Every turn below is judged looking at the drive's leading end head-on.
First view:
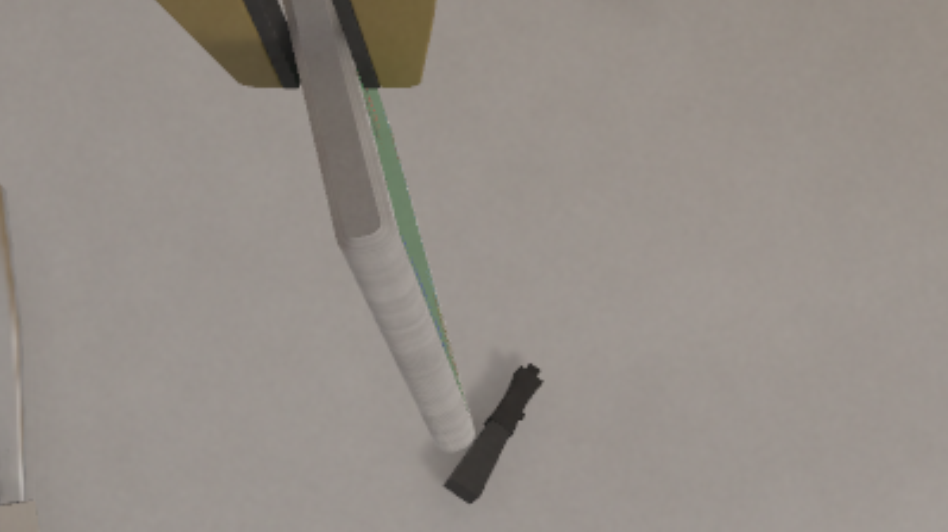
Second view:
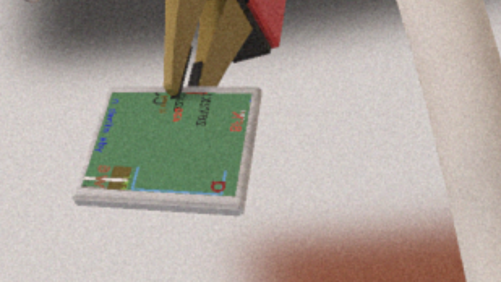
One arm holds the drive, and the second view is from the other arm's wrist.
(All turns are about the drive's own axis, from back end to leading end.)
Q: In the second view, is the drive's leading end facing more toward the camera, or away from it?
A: toward

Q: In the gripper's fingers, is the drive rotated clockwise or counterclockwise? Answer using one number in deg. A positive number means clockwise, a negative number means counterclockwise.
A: 18.9
